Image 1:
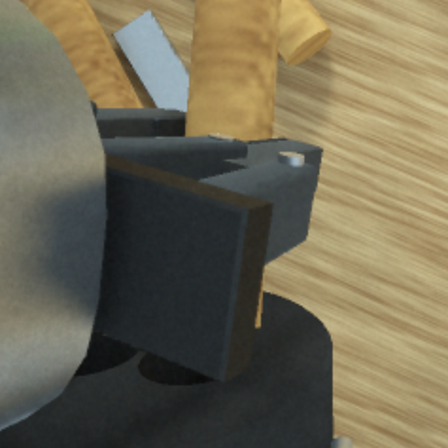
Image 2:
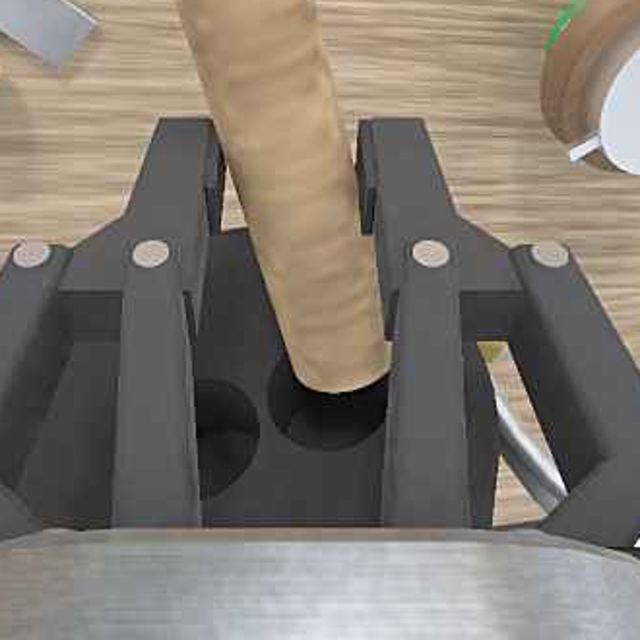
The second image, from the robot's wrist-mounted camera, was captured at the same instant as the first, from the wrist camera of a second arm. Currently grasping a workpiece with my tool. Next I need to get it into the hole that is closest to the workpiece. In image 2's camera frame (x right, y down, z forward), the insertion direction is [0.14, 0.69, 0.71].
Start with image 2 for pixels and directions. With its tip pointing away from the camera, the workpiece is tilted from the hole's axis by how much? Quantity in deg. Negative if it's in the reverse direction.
-20
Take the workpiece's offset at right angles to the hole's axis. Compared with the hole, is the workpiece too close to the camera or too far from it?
Too far
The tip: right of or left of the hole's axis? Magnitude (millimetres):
Right, 4.3 mm
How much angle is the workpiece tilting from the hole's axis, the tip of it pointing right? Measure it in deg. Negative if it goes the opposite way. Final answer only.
4
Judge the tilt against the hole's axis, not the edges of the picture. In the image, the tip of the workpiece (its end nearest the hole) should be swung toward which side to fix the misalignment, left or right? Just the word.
left
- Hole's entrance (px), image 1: (195, 359)
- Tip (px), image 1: (215, 325)
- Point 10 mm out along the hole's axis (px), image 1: (193, 317)
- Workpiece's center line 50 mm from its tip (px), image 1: (231, 107)
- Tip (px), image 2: (345, 354)
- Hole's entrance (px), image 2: (328, 390)
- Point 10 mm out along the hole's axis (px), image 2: (322, 362)
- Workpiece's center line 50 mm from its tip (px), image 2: (274, 104)
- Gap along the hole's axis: 7.8 mm
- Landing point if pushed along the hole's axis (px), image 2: (349, 375)
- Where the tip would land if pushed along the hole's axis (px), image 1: (217, 357)
